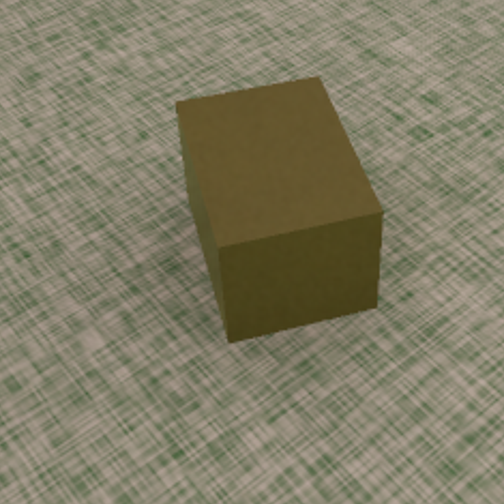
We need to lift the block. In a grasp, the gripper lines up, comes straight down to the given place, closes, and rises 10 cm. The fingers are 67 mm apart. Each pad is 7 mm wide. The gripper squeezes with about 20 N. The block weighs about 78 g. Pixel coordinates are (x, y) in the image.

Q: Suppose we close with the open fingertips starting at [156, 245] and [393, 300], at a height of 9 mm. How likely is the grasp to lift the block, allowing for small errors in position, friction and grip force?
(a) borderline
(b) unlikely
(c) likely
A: a
